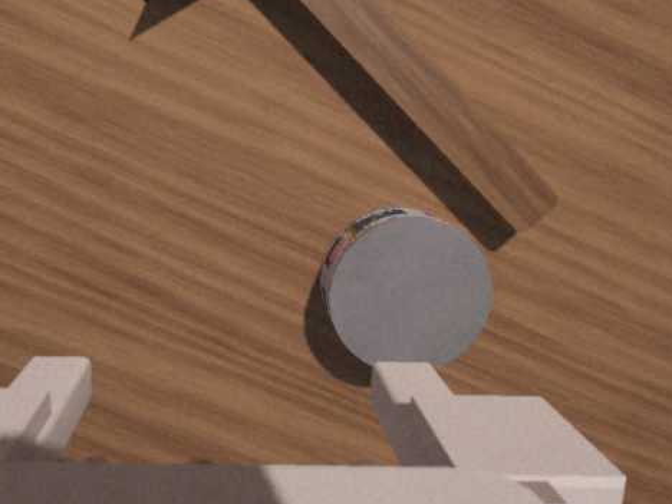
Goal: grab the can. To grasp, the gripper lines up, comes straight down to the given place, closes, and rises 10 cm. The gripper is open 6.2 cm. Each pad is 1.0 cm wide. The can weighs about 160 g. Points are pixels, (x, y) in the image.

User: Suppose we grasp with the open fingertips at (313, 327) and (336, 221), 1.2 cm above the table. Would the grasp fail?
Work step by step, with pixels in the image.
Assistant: Way in: clear.
The fingers overlap it by 2.3 cm from their tips.
They meet a corner or a slope.
That's too steep for friction to hold.
Answer: Yes.
